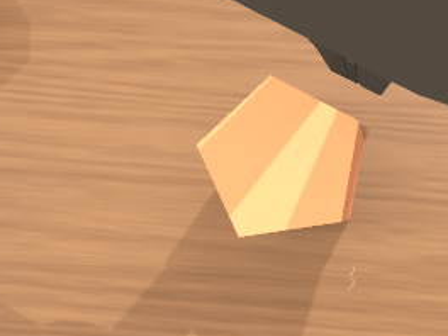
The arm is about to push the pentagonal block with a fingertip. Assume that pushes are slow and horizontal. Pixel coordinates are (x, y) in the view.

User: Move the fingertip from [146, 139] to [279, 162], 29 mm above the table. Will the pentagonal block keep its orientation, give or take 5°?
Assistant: Yes
